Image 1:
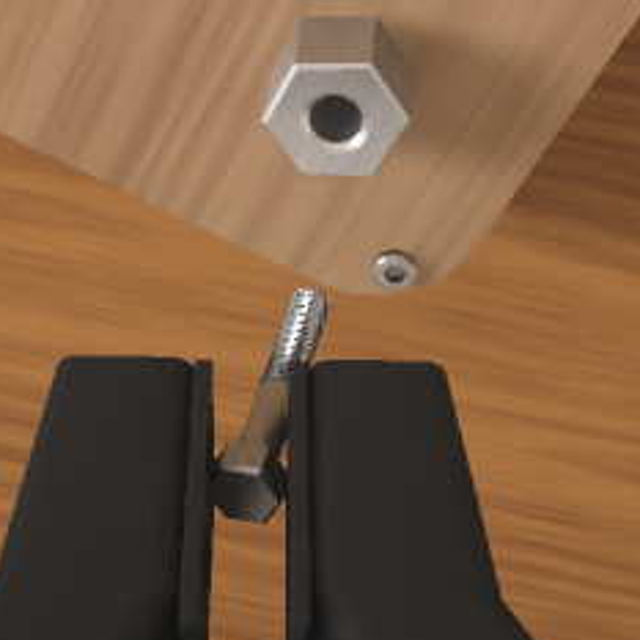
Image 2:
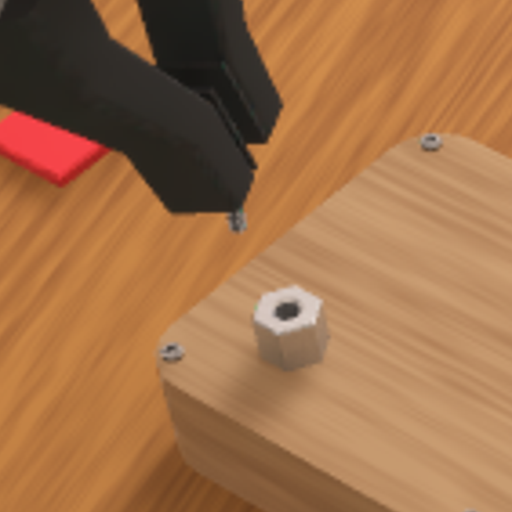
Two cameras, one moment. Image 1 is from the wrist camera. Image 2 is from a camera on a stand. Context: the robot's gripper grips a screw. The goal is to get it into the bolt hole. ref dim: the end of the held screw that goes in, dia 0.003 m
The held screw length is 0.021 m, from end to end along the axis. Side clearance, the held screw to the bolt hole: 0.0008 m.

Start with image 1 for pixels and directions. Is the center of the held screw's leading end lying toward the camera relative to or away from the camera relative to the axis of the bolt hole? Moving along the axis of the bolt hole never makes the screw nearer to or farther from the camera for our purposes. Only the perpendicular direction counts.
away

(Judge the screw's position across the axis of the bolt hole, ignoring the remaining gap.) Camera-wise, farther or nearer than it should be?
Farther

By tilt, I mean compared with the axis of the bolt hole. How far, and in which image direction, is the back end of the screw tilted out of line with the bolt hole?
7.0° to the left

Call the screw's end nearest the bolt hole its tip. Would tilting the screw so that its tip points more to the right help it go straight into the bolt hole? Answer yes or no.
no

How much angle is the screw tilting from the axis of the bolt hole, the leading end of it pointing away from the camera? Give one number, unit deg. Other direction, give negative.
-1.1
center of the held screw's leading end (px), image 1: (311, 302)
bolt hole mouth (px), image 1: (335, 123)
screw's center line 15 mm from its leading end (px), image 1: (263, 436)
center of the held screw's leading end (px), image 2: (238, 228)
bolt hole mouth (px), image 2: (286, 308)
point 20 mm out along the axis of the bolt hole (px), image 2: (266, 222)
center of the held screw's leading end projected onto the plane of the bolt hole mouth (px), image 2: (255, 303)
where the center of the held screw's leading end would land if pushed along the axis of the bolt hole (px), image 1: (330, 179)
